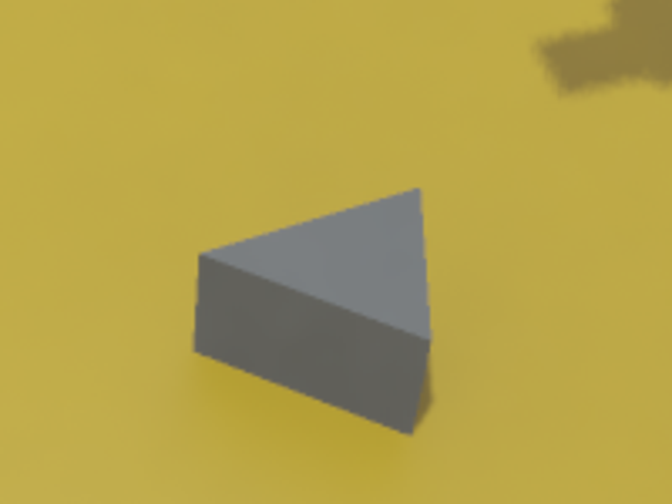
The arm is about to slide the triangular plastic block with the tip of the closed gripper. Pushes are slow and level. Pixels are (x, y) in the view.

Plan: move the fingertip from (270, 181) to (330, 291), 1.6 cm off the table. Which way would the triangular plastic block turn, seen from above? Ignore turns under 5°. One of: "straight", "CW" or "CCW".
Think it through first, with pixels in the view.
In the view, it goes mostly down.
The center of mass is at (342, 309).
The push's line passes through the center of mass.
Pushing down, through the center of mass, slides it with almost no turn.
Answer: straight
